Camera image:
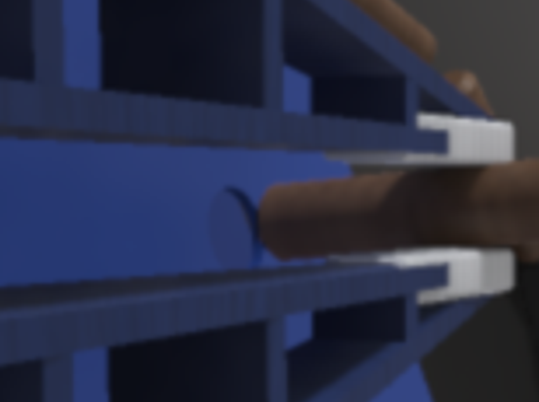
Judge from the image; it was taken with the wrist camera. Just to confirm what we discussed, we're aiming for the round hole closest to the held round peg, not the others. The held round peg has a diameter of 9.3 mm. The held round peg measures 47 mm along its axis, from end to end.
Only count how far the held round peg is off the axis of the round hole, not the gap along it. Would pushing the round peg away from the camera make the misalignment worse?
No

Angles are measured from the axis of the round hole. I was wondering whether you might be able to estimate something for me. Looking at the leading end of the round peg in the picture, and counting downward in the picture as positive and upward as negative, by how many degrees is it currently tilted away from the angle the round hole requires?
-3°
